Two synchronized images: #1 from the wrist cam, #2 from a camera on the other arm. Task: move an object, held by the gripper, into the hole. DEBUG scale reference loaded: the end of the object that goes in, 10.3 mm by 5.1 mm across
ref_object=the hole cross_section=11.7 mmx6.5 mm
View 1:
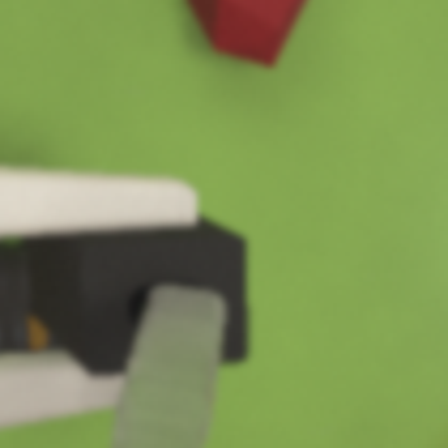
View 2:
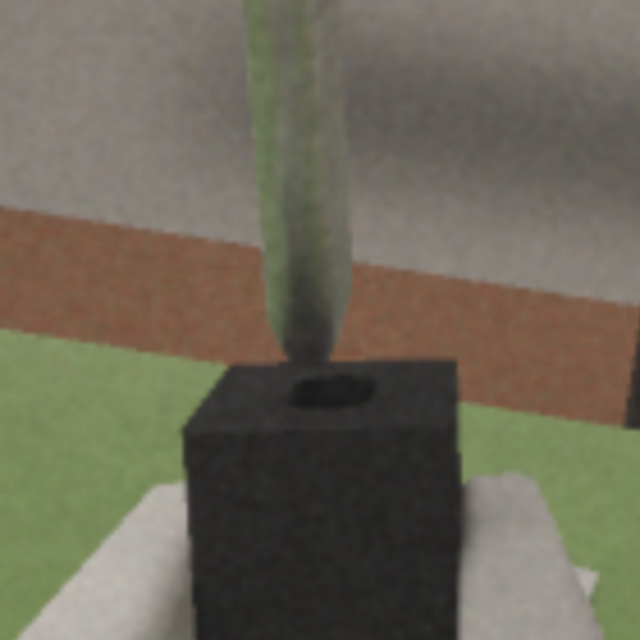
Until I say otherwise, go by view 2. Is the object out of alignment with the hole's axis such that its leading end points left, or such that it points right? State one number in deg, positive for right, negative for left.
0.6
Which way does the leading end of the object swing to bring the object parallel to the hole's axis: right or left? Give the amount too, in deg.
0.6° left
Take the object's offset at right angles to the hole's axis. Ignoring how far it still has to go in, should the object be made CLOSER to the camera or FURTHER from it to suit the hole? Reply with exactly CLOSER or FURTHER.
CLOSER
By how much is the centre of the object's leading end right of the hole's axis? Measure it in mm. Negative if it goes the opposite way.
-1.2
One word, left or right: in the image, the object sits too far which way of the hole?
left
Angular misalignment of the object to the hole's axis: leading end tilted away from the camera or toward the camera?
away
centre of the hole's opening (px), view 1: (167, 306)
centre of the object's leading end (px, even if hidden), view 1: (188, 299)
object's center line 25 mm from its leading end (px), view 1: (178, 348)
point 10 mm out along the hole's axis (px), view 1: (188, 321)
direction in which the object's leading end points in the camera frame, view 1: [-0.04, -0.28, 0.96]
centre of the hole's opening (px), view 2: (331, 391)
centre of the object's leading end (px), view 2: (313, 347)
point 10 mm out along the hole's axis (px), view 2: (325, 260)
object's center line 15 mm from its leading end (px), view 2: (302, 166)
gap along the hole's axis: 3.0 mm
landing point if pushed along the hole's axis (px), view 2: (315, 386)
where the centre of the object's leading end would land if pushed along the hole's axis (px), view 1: (182, 295)
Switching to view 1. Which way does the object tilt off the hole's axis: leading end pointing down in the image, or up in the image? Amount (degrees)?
1.4° up
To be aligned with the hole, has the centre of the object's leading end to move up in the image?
no
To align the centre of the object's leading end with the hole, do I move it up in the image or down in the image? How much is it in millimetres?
1.4 mm down
